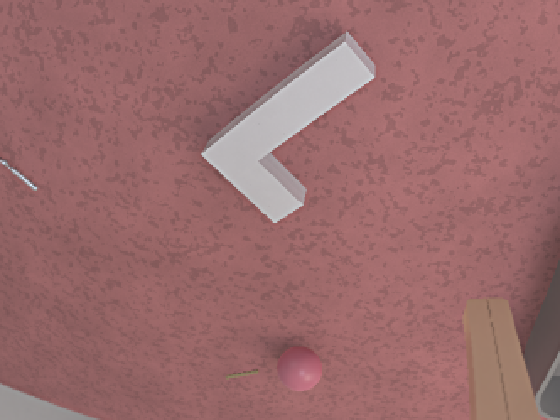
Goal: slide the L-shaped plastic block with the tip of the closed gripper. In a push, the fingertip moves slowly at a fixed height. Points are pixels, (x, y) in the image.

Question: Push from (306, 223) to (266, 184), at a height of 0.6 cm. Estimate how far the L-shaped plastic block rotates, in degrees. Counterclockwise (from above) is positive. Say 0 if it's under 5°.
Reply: -14
